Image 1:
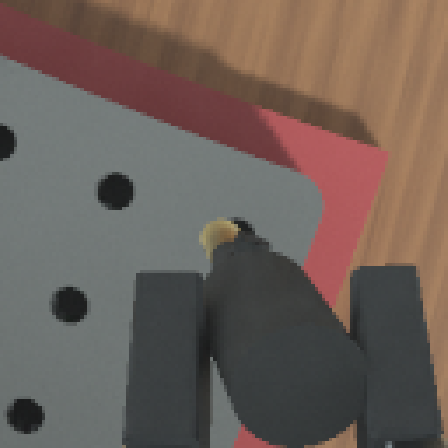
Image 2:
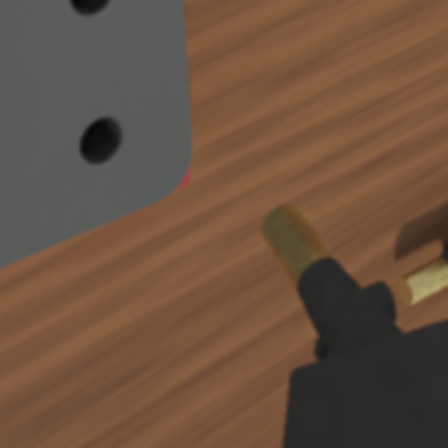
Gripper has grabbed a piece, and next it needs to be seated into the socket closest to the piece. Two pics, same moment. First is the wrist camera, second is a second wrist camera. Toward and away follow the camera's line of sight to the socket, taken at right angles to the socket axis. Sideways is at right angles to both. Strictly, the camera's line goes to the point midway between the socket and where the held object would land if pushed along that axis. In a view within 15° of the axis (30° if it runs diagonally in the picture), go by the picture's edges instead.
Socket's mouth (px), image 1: (236, 236)
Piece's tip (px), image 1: (220, 236)
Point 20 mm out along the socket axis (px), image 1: (237, 245)
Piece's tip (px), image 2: (280, 222)
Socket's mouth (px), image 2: (101, 140)
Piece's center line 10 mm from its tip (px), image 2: (324, 287)
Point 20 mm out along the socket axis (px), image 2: (183, 194)
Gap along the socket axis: 37.6 mm
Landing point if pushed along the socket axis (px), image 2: (110, 115)
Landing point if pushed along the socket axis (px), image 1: (222, 222)
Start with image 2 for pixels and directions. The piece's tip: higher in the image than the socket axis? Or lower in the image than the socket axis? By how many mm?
2.8 mm higher
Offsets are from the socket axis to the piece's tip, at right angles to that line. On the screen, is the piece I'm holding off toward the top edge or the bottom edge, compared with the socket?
top
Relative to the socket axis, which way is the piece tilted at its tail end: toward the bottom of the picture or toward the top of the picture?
Down
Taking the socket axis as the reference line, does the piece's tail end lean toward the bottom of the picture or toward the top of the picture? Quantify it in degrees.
16° down
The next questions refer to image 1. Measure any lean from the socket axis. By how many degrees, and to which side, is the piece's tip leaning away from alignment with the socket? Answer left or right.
9 degrees, left
